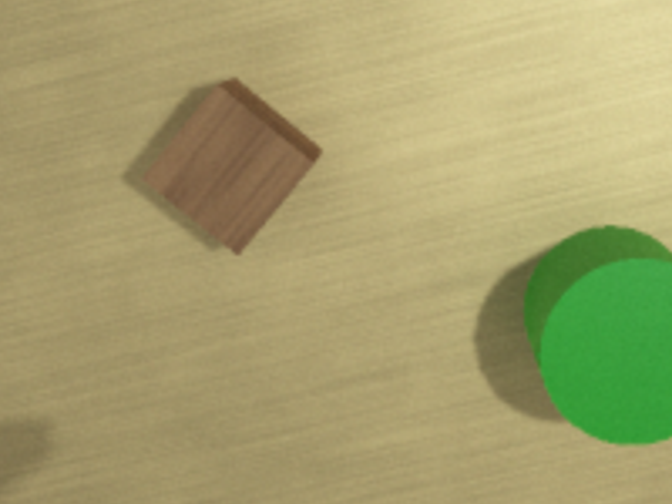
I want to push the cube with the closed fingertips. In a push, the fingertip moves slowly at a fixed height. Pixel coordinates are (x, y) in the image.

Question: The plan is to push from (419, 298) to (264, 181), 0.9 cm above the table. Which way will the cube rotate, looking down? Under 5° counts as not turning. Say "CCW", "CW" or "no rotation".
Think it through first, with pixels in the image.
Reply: In the image, it goes mostly left.
The center of mass is at (236, 163).
The push's line passes through the center of mass.
Pushing left, through the center of mass, slides it with almost no turn.
Answer: no rotation
